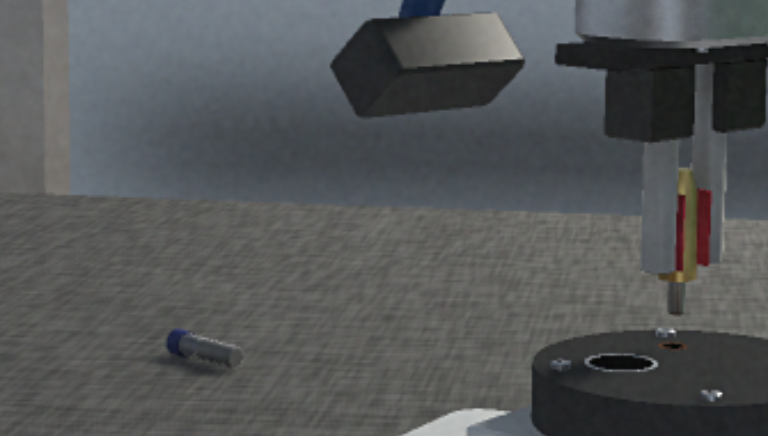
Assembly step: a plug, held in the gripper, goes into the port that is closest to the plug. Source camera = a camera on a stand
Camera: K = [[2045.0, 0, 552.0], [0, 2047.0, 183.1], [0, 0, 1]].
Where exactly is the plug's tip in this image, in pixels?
(676, 313)
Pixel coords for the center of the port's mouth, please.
(673, 346)
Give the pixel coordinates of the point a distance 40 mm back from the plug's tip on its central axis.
(679, 183)
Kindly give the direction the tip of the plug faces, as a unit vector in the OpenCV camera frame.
[-0.01, 0.99, 0.16]
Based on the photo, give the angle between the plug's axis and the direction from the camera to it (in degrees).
77.1 deg
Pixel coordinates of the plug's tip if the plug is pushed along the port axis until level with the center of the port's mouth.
(675, 346)
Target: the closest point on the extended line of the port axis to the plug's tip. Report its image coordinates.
(674, 313)
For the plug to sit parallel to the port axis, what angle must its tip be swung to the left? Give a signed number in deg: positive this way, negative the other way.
+0.7
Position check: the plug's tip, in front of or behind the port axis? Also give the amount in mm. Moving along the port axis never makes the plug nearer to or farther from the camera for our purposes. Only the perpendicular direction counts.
Can't tell exactly from this view: probably between 5.0 mm in front and 8.0 mm behind. I'd look again from closer, or from another side.
